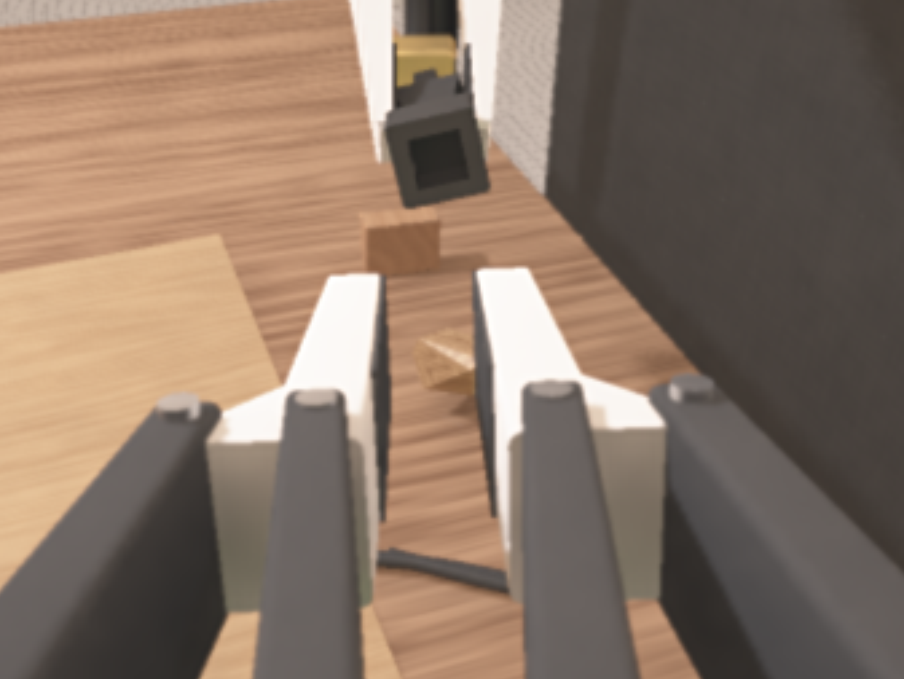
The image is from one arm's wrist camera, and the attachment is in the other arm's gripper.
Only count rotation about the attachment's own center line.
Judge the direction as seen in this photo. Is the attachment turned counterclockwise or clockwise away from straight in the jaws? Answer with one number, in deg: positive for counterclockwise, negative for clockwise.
13
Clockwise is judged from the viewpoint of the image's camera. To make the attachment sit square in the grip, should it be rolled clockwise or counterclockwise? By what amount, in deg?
clockwise, 13°
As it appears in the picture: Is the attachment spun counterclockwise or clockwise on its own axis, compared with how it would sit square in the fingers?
counterclockwise
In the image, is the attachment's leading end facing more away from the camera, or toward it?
toward
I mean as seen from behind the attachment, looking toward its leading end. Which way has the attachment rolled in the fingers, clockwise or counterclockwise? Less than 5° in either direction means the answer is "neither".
clockwise
